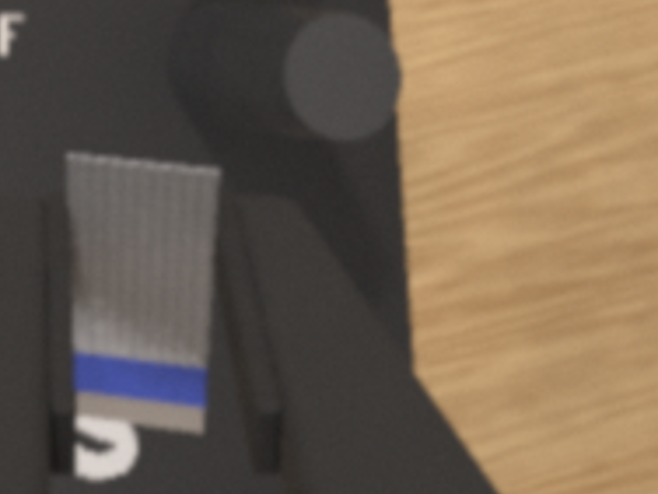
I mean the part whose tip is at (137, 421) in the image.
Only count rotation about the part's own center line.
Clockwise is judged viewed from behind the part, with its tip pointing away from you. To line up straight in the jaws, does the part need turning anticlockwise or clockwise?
Anticlockwise
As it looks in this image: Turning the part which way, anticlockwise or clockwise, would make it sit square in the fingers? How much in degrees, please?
9° anticlockwise
